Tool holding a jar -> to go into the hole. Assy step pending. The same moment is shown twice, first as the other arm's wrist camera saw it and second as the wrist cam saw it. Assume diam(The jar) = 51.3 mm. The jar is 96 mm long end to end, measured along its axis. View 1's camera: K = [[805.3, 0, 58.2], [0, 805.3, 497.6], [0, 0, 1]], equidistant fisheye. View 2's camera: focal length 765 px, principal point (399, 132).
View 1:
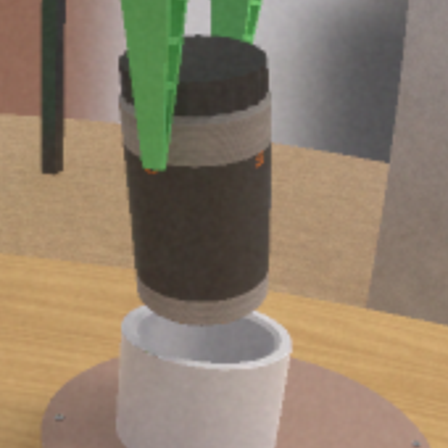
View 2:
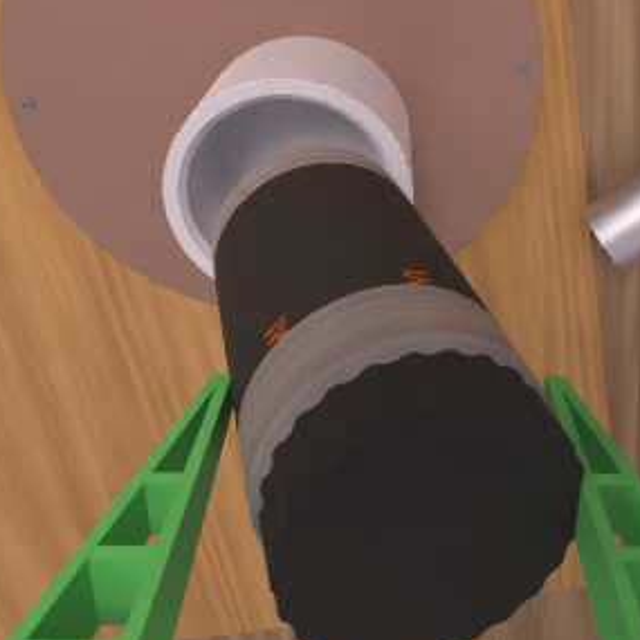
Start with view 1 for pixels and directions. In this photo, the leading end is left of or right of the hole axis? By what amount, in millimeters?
left, 3.4 mm
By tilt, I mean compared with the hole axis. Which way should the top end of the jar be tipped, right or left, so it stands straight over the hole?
It should be tipped right.
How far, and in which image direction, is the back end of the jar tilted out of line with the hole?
5.2° to the left
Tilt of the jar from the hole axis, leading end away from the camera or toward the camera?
away
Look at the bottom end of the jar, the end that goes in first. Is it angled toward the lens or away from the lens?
away
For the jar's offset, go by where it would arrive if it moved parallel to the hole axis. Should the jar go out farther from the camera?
Yes
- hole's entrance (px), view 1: (206, 330)
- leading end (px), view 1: (202, 289)
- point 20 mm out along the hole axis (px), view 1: (211, 285)
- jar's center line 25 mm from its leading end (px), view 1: (201, 235)
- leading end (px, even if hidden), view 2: (312, 236)
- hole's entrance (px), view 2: (288, 198)
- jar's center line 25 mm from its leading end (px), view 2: (333, 286)
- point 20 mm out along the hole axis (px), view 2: (278, 232)
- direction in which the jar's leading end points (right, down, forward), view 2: [-0.29, -0.34, 0.89]
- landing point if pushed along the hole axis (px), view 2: (319, 200)
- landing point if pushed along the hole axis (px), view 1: (197, 337)
